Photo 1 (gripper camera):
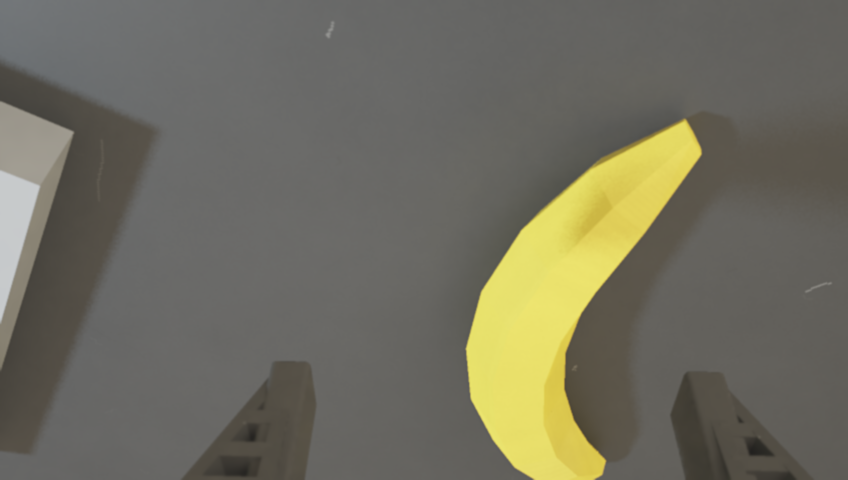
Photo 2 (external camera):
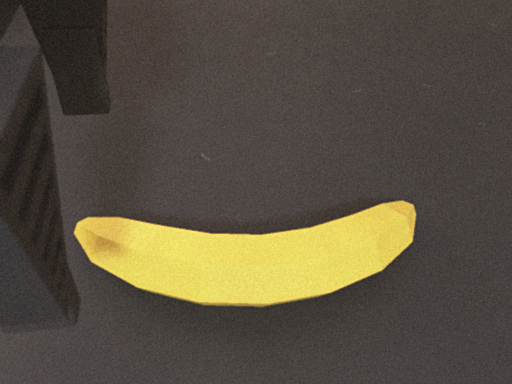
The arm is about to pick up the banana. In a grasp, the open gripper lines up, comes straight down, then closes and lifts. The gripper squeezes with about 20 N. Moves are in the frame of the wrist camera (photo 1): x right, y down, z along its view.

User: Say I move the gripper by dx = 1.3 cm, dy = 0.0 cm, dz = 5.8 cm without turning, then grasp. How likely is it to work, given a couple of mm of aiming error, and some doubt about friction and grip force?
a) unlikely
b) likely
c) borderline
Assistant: a

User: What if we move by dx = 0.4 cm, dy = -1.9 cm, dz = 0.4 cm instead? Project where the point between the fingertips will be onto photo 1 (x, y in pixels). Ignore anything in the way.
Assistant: [511, 283]
